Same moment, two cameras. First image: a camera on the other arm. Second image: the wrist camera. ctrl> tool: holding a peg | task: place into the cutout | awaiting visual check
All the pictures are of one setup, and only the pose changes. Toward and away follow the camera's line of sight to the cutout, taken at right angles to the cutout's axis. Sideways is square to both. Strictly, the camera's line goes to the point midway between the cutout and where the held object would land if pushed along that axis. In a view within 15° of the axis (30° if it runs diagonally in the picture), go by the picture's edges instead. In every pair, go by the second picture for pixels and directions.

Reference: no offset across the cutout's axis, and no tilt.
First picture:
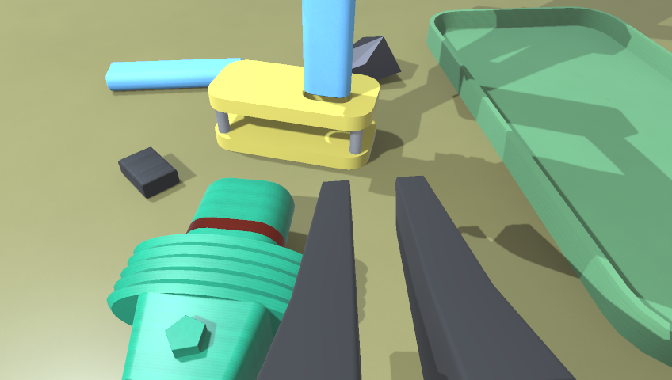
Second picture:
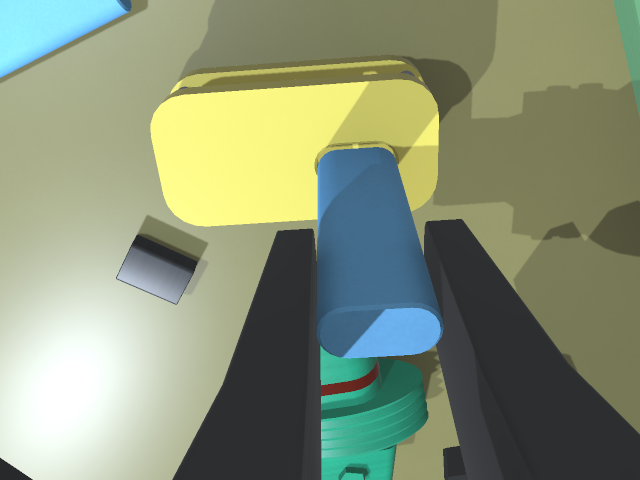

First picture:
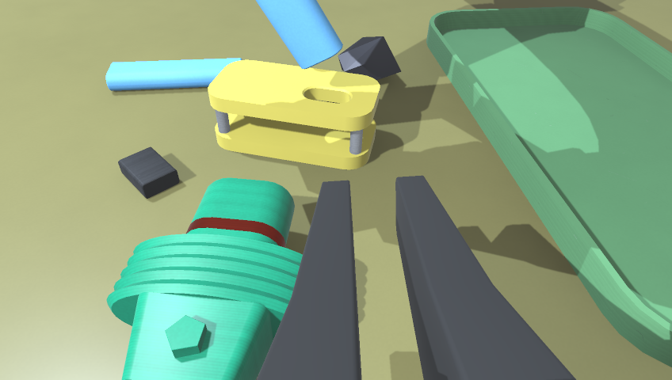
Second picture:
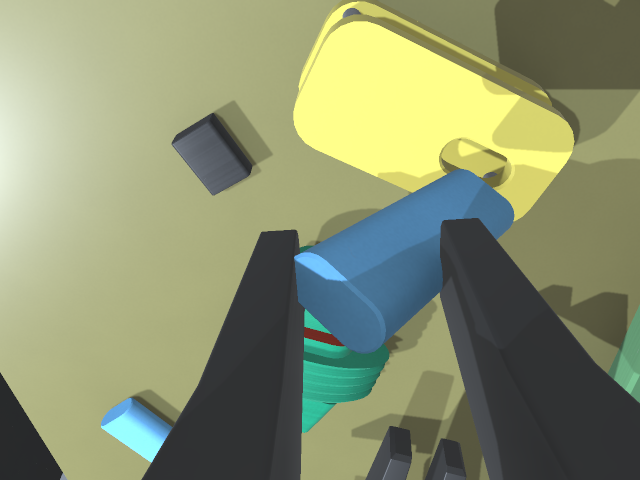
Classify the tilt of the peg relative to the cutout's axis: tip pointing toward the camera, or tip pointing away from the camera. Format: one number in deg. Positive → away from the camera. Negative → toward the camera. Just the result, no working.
+25
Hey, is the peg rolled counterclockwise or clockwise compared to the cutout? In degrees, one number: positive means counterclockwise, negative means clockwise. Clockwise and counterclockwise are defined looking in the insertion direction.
-2
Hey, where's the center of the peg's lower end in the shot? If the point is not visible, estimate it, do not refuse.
(478,201)

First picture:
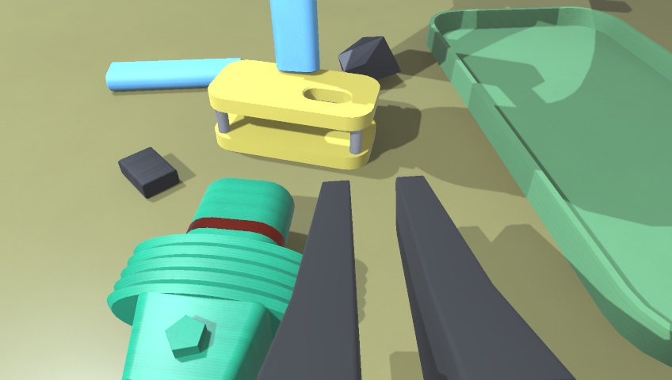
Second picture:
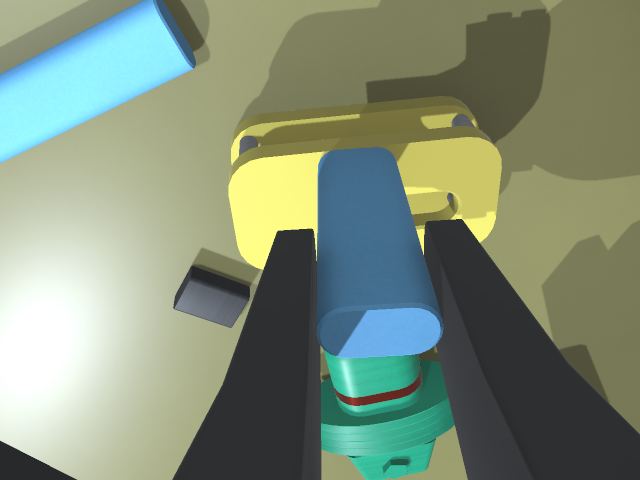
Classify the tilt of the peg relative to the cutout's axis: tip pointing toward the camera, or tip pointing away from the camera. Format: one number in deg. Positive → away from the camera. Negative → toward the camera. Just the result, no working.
+8
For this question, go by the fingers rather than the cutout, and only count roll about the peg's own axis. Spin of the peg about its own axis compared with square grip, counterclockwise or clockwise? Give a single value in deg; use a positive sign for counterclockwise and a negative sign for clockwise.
0
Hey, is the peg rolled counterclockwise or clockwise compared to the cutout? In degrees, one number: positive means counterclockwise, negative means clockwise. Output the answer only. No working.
0
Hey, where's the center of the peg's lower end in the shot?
(357,166)

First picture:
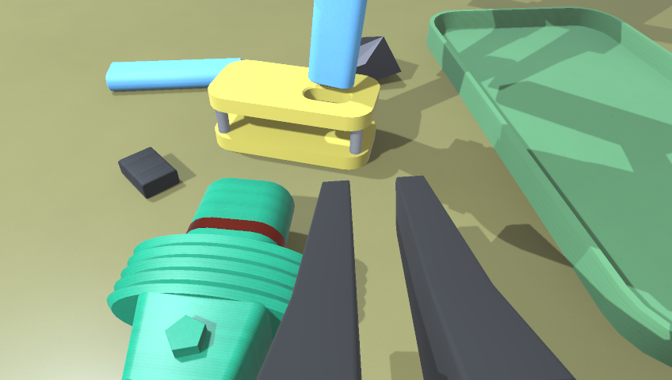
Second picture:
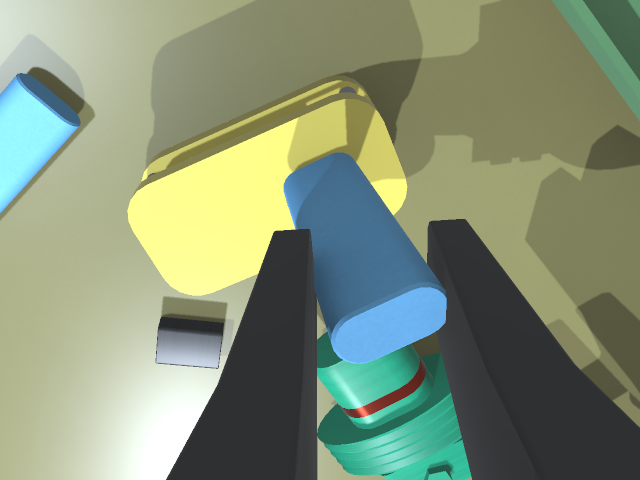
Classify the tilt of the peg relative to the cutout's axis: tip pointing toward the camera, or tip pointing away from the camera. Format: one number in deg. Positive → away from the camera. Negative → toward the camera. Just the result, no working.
+1
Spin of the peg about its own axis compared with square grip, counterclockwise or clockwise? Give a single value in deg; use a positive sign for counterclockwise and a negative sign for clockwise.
+19
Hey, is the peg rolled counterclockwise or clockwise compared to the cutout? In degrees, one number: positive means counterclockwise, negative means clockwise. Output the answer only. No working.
0
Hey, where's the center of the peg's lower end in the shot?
(320,179)

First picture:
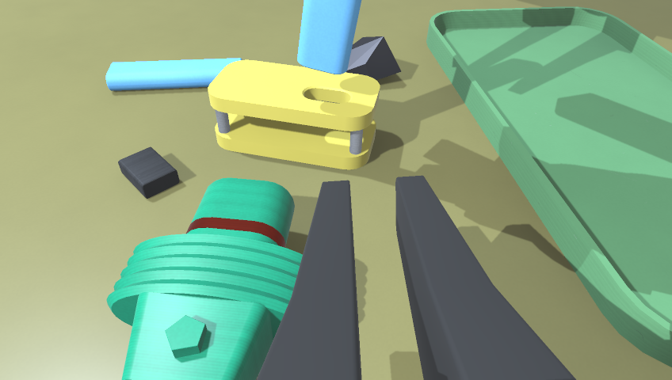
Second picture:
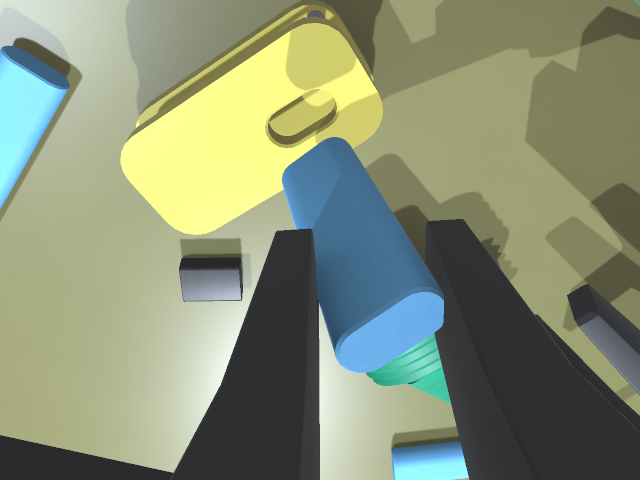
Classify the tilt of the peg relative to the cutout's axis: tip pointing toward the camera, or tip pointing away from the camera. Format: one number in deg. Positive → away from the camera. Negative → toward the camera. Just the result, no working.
+3
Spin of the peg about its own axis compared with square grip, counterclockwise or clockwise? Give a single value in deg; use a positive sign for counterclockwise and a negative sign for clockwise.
+30
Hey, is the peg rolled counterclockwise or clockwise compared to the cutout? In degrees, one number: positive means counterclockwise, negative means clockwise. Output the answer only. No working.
+2
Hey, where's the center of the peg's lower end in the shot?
(317,166)

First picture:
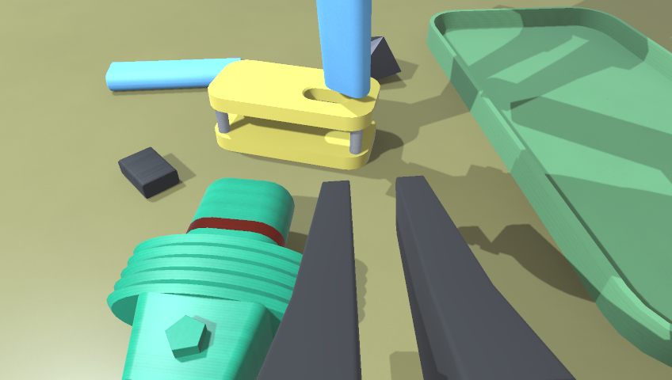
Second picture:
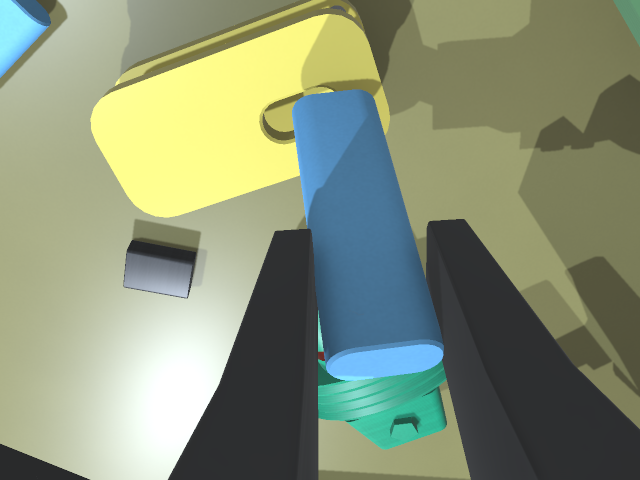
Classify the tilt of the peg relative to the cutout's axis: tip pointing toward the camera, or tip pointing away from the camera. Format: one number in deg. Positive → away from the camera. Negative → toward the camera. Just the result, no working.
-17
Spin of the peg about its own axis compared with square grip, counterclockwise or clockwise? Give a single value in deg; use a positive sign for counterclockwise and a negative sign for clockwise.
-1
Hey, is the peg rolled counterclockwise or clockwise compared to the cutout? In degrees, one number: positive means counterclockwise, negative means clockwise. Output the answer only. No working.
-15
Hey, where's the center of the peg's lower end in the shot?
(333,108)
